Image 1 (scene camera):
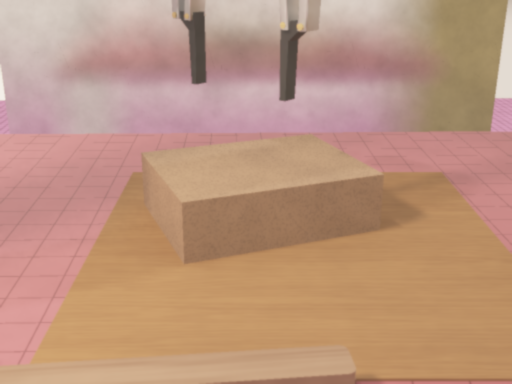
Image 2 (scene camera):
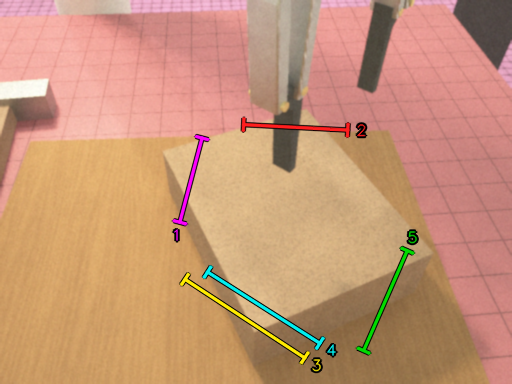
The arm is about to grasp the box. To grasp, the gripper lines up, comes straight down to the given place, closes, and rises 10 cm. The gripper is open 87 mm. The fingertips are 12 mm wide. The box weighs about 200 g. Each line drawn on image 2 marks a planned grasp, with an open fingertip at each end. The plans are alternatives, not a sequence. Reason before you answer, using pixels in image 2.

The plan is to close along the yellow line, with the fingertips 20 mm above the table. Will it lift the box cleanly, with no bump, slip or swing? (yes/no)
Open fingertips: [185, 279] and [304, 357]
Way in: clear.
The fingers overlap it by 24 mm from their tips.
They meet a corner or a slope.
That's too steep for friction to hold.
Answer: no

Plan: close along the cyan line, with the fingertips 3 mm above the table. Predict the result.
Open fingertips: [207, 272] and [319, 343]
Way in: a finger hits the box at [204, 234].
Answer: A finger hits the box on the way in.
